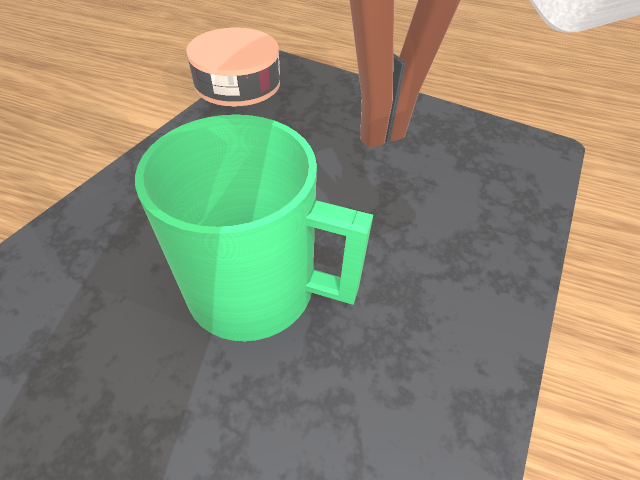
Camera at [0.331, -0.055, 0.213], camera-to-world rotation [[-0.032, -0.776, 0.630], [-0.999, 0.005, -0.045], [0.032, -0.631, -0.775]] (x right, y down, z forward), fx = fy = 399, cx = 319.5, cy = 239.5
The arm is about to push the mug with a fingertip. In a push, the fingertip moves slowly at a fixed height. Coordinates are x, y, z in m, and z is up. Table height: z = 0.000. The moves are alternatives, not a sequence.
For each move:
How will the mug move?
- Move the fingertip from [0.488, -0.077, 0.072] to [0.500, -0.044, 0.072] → It slides, and turns counterclockwise by about 30° (seen from above).
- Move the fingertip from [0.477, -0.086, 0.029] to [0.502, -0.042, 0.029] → It slides, and turns counterclockwise by about 45° (seen from above).
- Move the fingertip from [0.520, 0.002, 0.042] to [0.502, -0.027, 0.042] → It slides, and turns clockwise by about 10° (seen from above).
